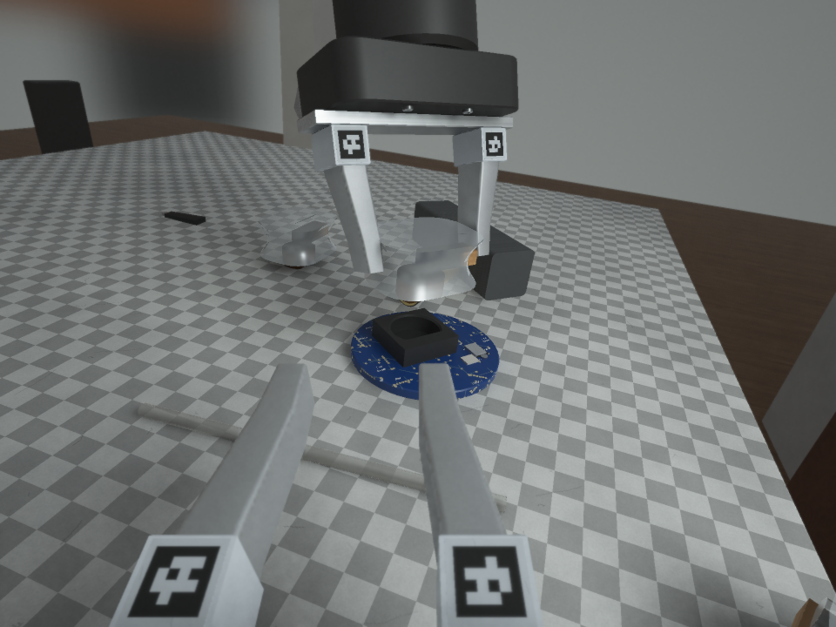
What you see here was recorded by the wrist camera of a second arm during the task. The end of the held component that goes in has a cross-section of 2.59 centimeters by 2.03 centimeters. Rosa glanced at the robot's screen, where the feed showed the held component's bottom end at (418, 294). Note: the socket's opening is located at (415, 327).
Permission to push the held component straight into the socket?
No. Move the held component 2.5 mm to the near side. Then guide it straight in.

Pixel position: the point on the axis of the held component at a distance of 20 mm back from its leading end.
(422, 261)

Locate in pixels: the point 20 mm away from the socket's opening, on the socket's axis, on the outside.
(419, 295)

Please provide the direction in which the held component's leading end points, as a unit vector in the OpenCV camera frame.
[-0.10, 0.87, 0.47]

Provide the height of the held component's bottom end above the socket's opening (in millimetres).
19.1 mm

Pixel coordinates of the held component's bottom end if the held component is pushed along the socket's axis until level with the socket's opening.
(415, 324)

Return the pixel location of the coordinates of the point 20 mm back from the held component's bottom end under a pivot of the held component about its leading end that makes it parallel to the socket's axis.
(422, 261)
